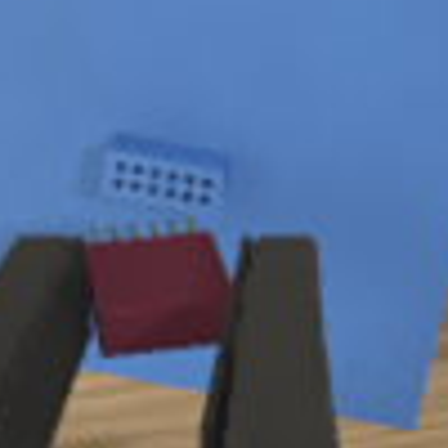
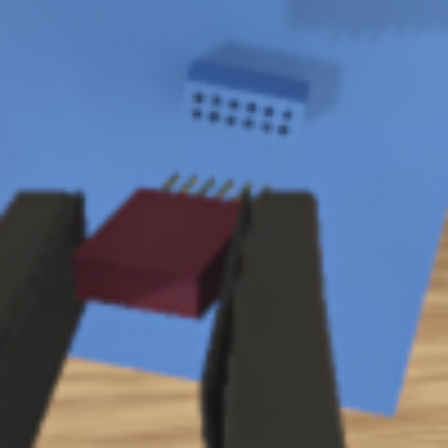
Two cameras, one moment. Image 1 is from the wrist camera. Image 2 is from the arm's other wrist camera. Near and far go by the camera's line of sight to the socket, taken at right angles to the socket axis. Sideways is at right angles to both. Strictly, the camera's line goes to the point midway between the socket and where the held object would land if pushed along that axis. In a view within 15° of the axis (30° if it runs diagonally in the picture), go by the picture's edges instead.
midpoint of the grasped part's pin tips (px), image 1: (141, 233)
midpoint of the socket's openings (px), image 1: (162, 183)
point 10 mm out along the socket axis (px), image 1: (152, 208)
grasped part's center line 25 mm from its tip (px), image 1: (166, 320)
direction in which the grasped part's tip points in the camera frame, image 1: [-0.27, -0.37, 0.89]
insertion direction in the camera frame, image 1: [-0.01, -0.34, 0.94]
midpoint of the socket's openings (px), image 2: (241, 114)
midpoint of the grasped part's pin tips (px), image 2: (222, 190)
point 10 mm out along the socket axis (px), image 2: (233, 145)
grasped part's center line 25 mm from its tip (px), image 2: (142, 279)
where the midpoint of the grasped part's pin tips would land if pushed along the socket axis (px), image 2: (239, 120)
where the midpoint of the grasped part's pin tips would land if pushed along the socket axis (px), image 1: (164, 177)
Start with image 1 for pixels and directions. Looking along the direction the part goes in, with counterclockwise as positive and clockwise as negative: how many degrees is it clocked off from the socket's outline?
12°
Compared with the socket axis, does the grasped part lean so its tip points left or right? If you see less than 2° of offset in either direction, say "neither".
left
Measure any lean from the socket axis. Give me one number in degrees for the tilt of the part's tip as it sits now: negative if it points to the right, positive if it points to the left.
+15°
